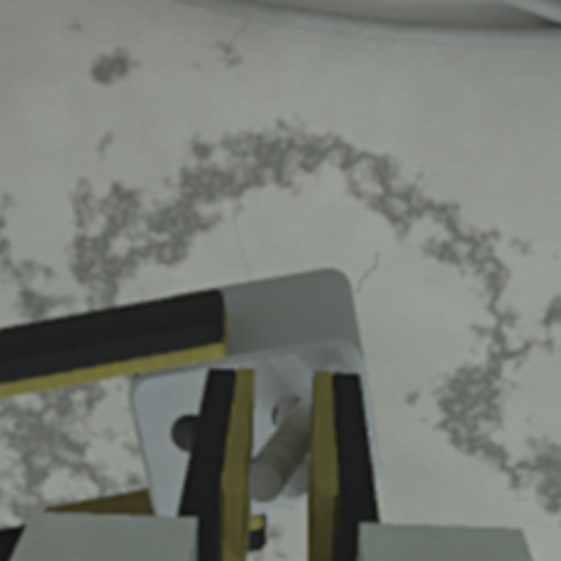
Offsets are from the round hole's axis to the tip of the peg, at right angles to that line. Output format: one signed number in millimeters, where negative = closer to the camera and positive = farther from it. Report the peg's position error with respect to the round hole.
-10.6
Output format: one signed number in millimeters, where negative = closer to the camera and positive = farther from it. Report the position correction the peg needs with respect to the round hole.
10.6
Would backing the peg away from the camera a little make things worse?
No
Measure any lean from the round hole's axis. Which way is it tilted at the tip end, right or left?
right
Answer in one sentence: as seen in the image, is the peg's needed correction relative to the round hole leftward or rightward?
Its needed correction is leftward.
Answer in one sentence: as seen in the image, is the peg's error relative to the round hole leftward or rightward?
Its error is rightward.
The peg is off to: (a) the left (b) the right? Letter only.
b
